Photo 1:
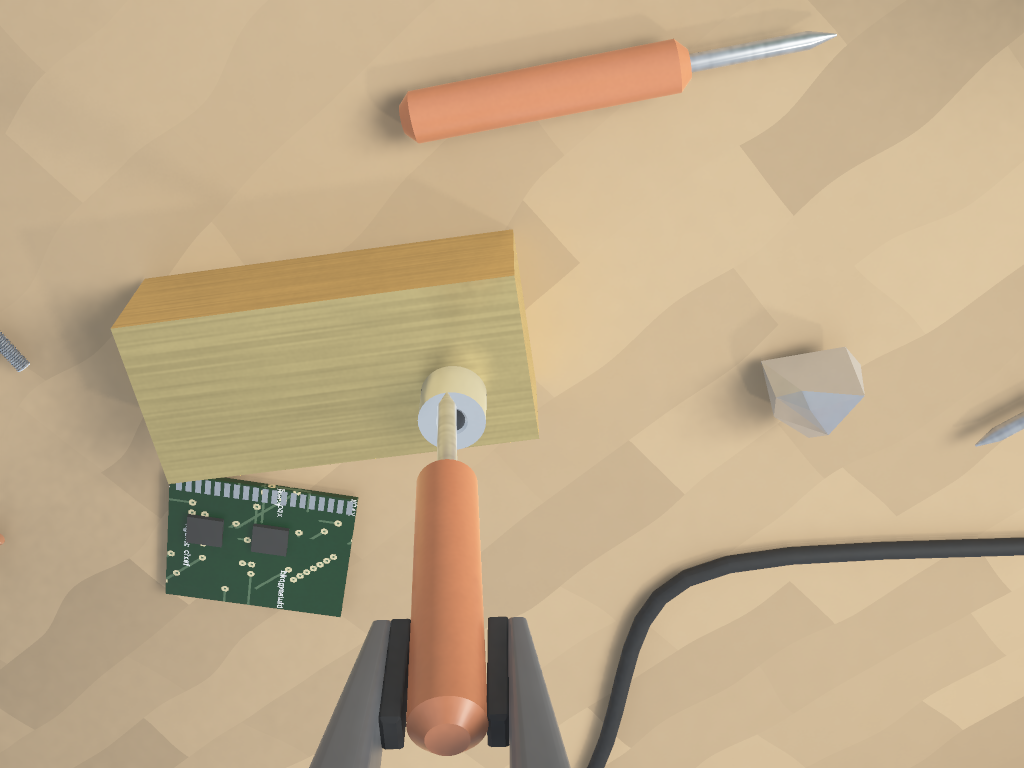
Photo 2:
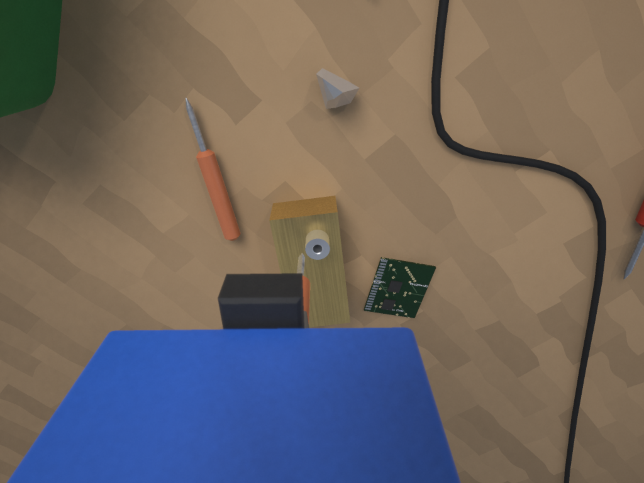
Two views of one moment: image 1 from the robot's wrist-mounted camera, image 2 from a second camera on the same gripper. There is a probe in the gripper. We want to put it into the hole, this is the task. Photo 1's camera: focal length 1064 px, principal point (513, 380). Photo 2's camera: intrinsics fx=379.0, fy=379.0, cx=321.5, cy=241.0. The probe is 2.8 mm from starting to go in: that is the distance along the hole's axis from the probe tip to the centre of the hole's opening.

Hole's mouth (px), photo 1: (451, 421)
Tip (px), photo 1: (446, 393)
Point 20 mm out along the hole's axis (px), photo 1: (446, 489)
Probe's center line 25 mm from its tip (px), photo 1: (447, 478)
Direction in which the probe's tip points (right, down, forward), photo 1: [-0.06, -0.49, 0.87]
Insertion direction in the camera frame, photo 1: [-0.01, -0.51, 0.86]
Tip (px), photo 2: (302, 253)
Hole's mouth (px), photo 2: (317, 249)
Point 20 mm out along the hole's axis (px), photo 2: (318, 272)
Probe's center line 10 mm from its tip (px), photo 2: (301, 263)
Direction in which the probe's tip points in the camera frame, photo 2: [-0.01, -0.46, 0.89]
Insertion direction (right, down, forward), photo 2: [-0.02, -0.49, 0.87]
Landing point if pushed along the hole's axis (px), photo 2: (302, 250)
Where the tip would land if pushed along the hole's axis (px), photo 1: (447, 384)
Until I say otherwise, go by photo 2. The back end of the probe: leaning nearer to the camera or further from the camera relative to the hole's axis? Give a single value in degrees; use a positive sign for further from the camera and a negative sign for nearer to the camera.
-2.5
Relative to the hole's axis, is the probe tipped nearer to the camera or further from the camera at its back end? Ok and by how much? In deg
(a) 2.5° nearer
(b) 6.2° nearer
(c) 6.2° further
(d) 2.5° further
a
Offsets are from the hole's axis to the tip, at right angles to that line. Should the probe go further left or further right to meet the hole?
right
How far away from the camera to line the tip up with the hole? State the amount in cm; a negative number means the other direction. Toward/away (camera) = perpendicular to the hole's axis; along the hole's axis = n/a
-0.06
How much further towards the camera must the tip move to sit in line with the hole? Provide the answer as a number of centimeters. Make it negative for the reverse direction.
0.06
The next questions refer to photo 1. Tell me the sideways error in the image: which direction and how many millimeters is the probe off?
Left, 1.2 mm
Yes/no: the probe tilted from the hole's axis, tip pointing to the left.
Yes
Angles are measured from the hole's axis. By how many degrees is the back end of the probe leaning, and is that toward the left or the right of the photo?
2.5°, toward the right.
